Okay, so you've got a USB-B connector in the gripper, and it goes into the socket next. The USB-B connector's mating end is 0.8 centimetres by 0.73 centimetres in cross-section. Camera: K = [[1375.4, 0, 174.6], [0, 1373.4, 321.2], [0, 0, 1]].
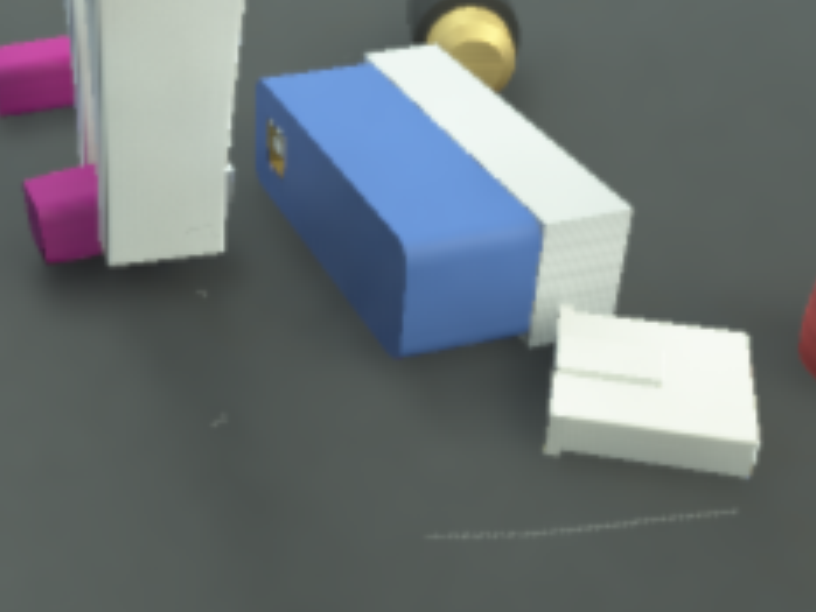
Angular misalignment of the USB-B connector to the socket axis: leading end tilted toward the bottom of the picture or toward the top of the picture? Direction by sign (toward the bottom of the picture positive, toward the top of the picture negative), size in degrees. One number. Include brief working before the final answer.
Leading end at (227, 177)
30 mm back along its center line: (67, 215)
If it were straight, that would be at (65, 202)
The difference has a component of 12.9 px toward the bottom of the picture
At about 5.71 px/mm, that's 12.9 / 5.71 = 2.3 mm
Its tail end leans asin(2.3 / 30) = 4° that way, so its leading end points toward the top of the picture
=> -4
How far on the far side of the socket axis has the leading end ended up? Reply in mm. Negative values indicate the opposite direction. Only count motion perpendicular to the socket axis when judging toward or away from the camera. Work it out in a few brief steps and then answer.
Leading end at (227, 177), socket at (276, 149)
Gap along the axis ≈ 12.3 mm
Pushed straight in, it lands at (292, 167)
Its miss has a component of 13.2 px to the near side
Scale that way ≈ 1.71 px/mm
Offset = 13.2 / 1.71 = 7.7 mm
=> -7.7
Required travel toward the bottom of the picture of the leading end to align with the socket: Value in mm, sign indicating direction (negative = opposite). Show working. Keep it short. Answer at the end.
Leading end at (227, 177), socket at (276, 149)
Gap along the axis ≈ 12.3 mm
Pushed straight in, it lands at (292, 167)
Its miss has a component of 19.3 px toward the bottom of the picture
Scale that way ≈ 5.43 px/mm
Offset = 19.3 / 5.43 = 3.6 mm
=> -3.6
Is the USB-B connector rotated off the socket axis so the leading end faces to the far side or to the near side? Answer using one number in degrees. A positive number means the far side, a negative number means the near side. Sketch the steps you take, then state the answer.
If it were straight, the USB-B connector would be seen about 74° from end-on
It's seen about 75° from end-on
Its tail end leans 75 - 74 = 1° to the far side, so its leading end points to the near side
=> -1
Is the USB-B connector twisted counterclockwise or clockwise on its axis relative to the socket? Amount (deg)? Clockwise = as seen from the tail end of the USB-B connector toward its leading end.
Unclear from this view: somewhere between 12 degrees clockwise and 25 degrees counterclockwise. A closer look or another angle would help.
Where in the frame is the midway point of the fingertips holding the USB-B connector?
(149, 211)
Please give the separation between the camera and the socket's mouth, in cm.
26.1 cm
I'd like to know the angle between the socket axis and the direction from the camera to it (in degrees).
72 degrees
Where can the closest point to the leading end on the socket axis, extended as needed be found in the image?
(213, 159)
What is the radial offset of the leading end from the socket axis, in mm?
8.5 mm
